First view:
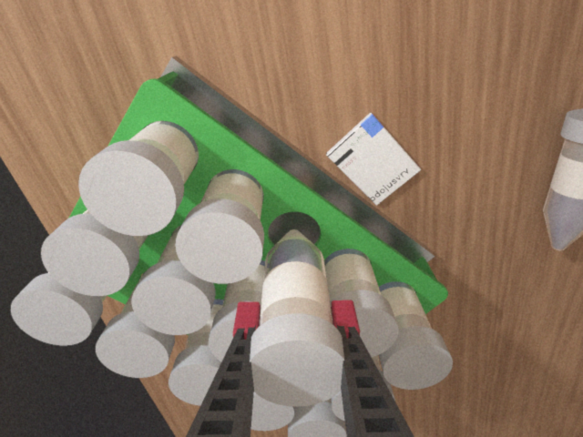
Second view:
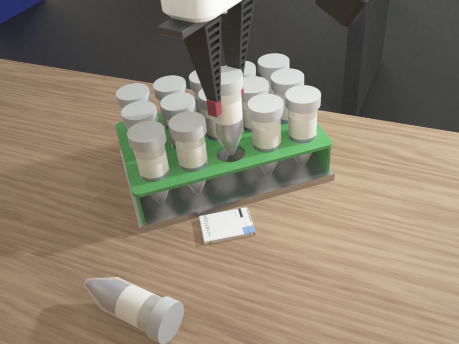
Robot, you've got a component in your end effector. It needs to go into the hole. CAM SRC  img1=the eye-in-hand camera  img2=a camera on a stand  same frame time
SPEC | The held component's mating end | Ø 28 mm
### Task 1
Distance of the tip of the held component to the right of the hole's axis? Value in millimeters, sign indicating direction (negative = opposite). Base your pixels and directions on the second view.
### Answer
0.1
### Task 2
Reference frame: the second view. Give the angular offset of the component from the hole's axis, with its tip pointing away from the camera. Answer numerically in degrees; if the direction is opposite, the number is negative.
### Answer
0.0
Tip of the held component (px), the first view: [293, 235]
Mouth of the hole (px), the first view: [294, 234]
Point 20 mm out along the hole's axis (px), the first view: [294, 256]
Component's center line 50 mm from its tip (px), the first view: [295, 299]
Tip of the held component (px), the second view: [230, 153]
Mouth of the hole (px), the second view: [230, 153]
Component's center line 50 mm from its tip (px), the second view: [226, 109]
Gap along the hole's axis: 0.2 mm
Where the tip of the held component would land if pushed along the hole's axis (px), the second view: [230, 153]
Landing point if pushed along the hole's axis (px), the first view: [293, 234]
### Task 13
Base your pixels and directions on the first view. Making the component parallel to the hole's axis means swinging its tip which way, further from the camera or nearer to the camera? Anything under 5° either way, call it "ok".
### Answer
ok
